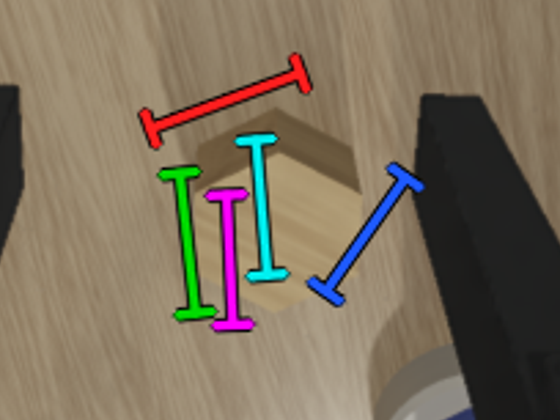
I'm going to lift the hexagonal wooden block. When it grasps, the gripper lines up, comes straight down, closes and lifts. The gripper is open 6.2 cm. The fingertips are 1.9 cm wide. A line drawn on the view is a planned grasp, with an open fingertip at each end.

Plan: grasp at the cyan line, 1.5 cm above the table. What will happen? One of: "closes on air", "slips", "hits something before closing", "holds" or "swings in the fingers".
hits something before closing
